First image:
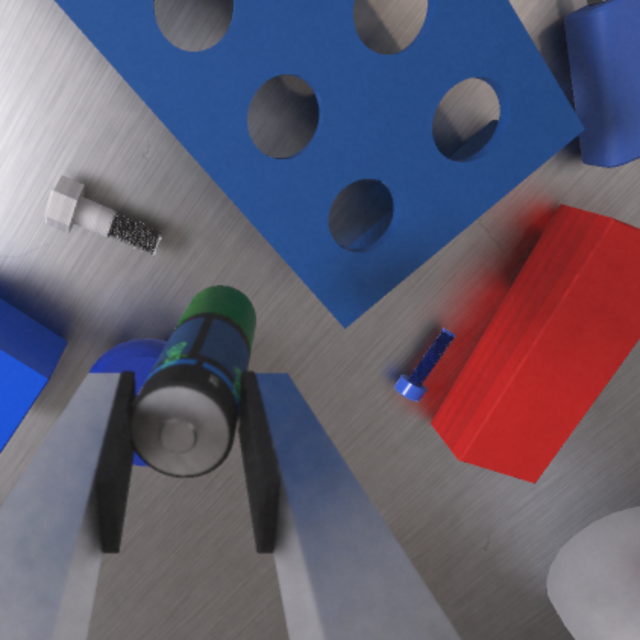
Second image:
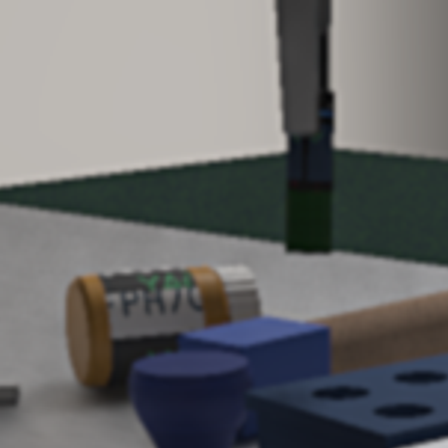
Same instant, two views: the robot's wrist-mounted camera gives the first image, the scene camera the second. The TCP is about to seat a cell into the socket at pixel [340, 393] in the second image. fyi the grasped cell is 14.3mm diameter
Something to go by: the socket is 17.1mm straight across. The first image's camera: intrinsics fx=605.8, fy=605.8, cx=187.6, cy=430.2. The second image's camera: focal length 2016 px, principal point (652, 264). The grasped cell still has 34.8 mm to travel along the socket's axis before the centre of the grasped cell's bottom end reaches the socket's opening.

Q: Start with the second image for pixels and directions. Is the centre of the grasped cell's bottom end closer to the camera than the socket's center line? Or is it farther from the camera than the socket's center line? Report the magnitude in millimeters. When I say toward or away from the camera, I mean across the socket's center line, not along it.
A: farther, 37.6 mm
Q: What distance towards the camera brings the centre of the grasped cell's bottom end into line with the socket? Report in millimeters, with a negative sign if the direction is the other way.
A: 37.6
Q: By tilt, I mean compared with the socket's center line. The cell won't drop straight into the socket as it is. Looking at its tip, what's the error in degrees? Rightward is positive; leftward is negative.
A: -2°
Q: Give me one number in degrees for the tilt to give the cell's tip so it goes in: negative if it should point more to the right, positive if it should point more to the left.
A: -2°
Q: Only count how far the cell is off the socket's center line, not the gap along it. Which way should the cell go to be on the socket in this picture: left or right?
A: right
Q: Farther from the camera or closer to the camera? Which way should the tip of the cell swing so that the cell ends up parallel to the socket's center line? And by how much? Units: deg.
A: farther, 9°
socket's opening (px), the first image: (363, 216)
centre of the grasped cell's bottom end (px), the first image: (221, 320)
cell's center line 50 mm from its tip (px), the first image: (179, 432)
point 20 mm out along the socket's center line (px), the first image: (388, 232)
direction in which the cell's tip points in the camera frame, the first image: [0.16, -0.45, 0.88]
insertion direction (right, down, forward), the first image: [0.00, -0.48, 0.88]
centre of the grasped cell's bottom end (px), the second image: (308, 254)
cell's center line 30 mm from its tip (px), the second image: (310, 155)
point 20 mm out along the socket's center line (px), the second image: (339, 325)
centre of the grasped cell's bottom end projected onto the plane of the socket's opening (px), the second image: (310, 365)
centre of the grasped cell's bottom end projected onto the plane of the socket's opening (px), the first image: (214, 276)
